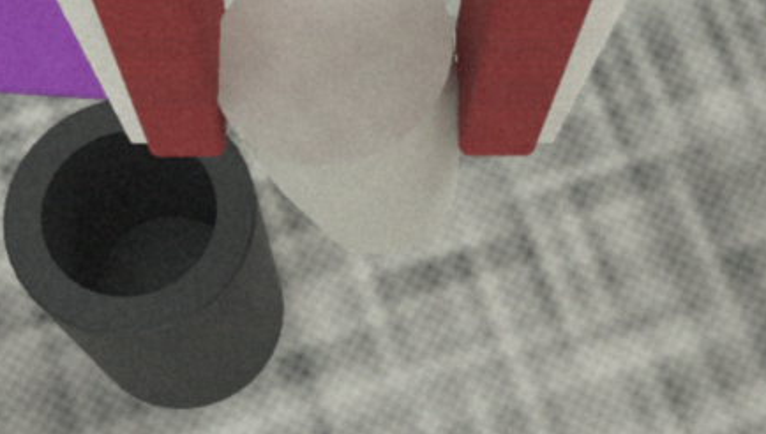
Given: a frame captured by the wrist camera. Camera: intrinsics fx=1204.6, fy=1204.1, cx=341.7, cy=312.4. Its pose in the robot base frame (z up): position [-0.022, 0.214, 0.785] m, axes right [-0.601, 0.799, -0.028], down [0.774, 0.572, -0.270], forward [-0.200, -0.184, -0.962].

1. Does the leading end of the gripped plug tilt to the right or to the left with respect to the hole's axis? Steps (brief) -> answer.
Leading end at [381, 182]
20 mm back along its center line: [348, 98]
If it were straight, that would be at [382, 98]
The difference has a component of 31.6 px to the left
At about 11.01 px/mm, that's 31.6 / 11.01 = 2.9 mm
Its top leans asin(2.9 / 20) = 8° that way, so its leading end points to the right
Answer: Right
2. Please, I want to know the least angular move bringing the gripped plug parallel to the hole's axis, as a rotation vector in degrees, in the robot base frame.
[-7, -5, 0]
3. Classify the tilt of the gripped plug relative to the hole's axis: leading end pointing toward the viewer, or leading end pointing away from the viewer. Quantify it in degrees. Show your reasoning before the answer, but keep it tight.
Leading end at [381, 182]
20 mm back along its center line: [348, 98]
If it were straight, that would be at [382, 98]
The difference has a component of 10.5 px away from the viewer
At about 10.16 px/mm, that's 10.5 / 10.16 = 1.0 mm
Its top leans asin(1.0 / 20) = 3° that way, so its leading end points toward the viewer
Answer: Toward, 3°
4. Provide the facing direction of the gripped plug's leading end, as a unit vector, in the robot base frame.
[-0.08, 0.13, -0.99]
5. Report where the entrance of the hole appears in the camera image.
[128, 212]
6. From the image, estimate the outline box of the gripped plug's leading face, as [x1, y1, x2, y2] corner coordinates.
[307, 113, 457, 253]
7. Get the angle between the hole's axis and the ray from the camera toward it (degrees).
23°
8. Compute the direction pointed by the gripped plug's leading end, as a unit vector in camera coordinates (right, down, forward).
[0.18, 0.28, 0.94]
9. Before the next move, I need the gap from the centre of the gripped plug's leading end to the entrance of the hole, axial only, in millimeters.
8.1 mm
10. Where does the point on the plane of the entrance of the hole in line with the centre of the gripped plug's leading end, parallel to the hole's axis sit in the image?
[381, 209]
